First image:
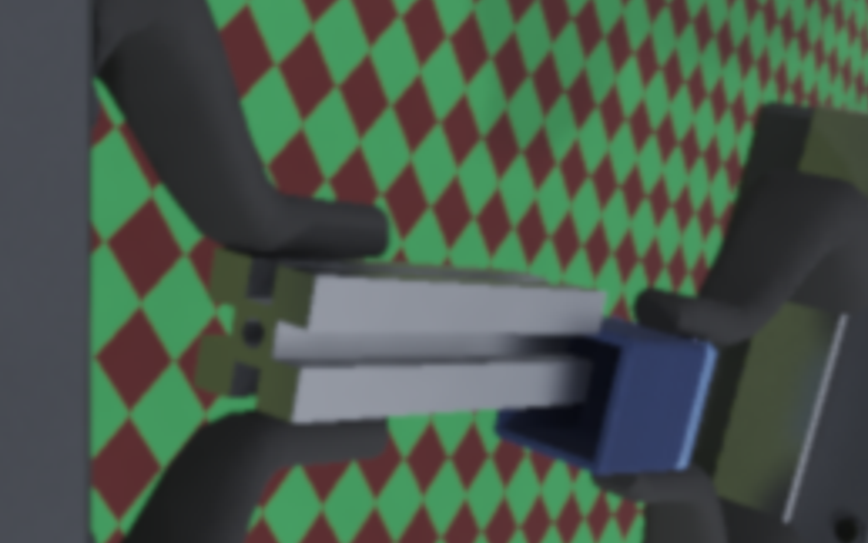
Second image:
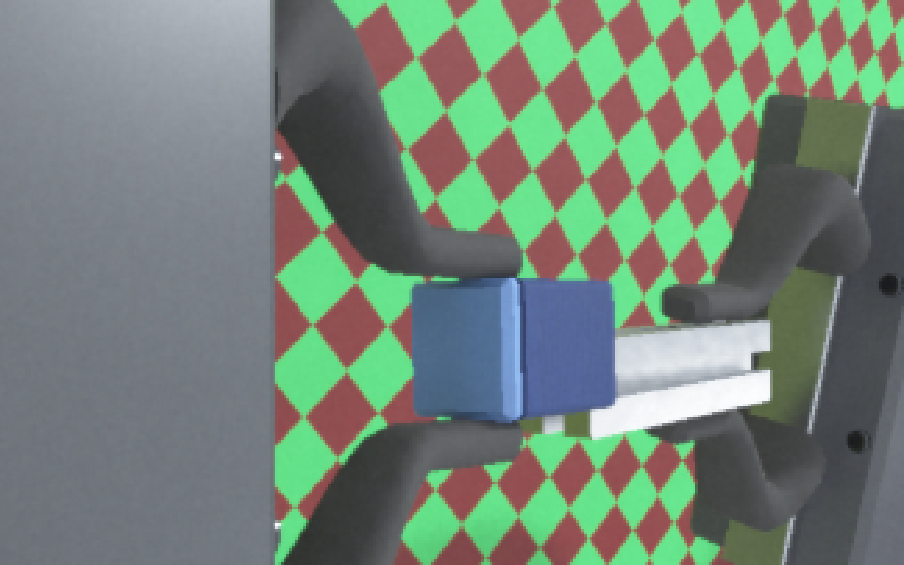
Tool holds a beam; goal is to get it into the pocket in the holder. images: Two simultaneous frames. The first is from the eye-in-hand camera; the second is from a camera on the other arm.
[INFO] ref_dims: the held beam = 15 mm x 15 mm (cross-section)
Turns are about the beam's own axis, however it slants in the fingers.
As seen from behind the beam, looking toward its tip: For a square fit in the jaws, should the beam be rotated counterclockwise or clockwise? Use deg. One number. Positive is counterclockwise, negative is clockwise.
+13
